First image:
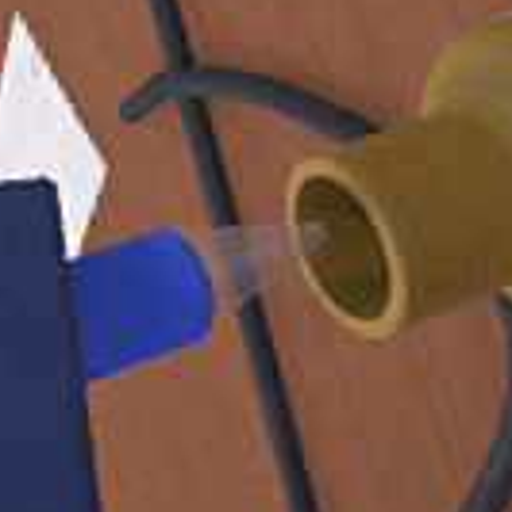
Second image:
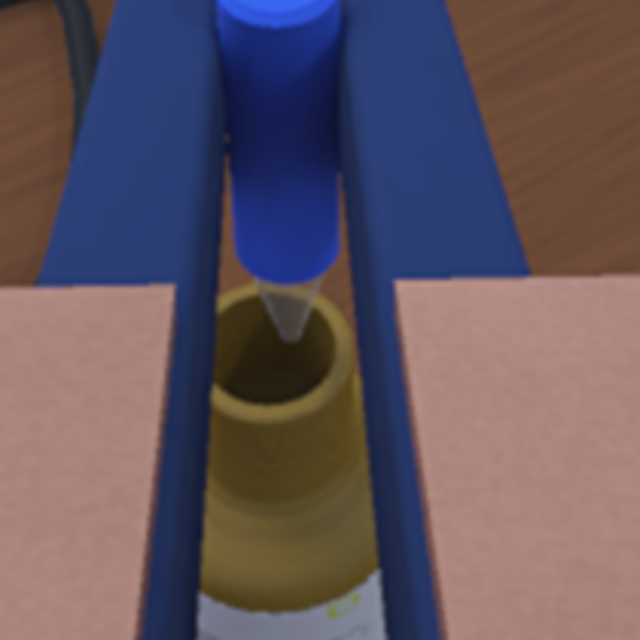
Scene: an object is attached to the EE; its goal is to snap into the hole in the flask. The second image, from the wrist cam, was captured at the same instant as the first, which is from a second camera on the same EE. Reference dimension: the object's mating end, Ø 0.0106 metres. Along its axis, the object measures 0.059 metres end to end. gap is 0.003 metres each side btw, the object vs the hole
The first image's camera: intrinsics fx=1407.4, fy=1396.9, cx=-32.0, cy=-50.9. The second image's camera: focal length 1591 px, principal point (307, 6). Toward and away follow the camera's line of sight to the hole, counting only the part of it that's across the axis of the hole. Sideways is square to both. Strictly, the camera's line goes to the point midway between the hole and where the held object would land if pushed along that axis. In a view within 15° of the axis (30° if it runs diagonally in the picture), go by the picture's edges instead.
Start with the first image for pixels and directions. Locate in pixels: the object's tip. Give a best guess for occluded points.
(321, 231)
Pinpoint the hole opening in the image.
(340, 247)
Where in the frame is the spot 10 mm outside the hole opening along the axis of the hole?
(264, 276)
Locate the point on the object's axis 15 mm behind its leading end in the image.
(204, 274)
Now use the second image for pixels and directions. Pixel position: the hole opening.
(269, 347)
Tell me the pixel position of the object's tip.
(290, 335)
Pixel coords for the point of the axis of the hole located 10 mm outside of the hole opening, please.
(266, 298)
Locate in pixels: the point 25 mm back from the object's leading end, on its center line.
(285, 203)
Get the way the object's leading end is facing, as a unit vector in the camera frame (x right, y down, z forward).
[0.02, 0.73, 0.68]
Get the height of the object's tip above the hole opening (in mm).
2.2
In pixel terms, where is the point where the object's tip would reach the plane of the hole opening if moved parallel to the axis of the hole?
(291, 345)
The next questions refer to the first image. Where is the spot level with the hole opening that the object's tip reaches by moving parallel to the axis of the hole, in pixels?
(338, 225)
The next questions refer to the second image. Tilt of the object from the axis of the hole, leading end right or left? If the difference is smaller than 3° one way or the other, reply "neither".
neither
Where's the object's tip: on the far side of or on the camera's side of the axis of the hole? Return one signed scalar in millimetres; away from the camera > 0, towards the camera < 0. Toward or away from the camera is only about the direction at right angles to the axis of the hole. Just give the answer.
0.1
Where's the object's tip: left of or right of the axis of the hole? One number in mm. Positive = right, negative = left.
2.7
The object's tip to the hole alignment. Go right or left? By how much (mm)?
2.7 mm left
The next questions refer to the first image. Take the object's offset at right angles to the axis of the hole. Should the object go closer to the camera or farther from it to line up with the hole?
Farther
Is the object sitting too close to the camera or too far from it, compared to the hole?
Too close
